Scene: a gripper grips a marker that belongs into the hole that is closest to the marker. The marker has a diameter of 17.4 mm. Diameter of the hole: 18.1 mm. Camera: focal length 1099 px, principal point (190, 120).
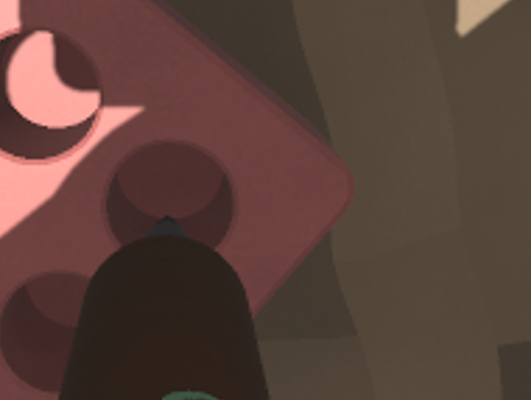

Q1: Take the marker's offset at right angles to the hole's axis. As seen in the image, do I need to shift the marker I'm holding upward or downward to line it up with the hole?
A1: upward

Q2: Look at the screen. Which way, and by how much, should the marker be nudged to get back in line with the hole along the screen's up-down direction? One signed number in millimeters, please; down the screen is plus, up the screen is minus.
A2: -1.7 mm

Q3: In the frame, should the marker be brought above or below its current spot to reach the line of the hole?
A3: Above
